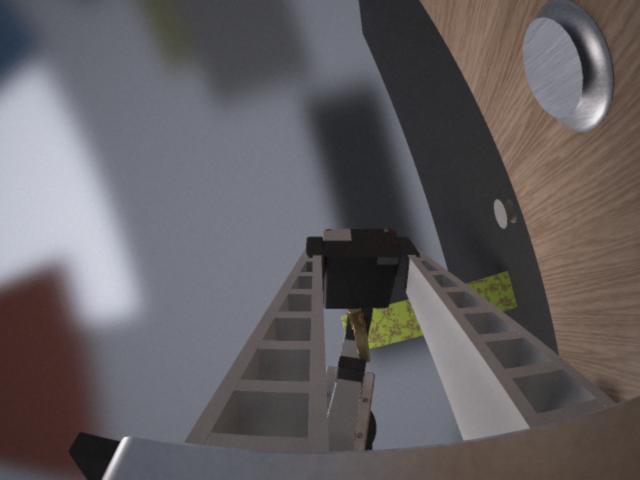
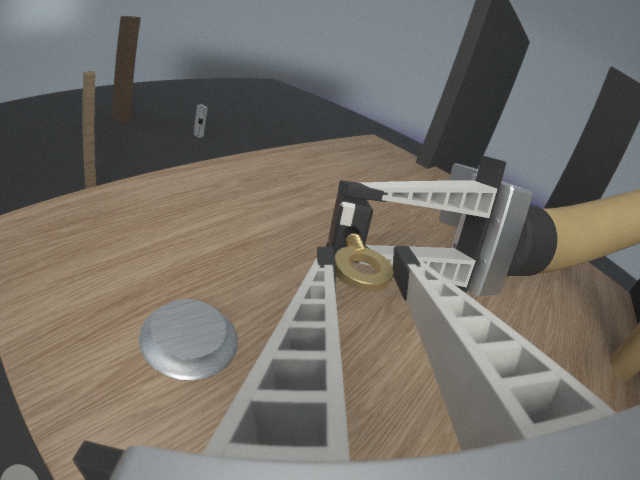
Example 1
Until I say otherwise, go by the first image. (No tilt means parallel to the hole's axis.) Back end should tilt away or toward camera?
away

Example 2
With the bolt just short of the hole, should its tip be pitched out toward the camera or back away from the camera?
Out toward the camera

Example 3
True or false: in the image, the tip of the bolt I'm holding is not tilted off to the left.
False

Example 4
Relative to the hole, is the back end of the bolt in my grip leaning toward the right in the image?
Yes

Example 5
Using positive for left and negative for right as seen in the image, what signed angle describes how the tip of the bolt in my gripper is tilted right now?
16.5°
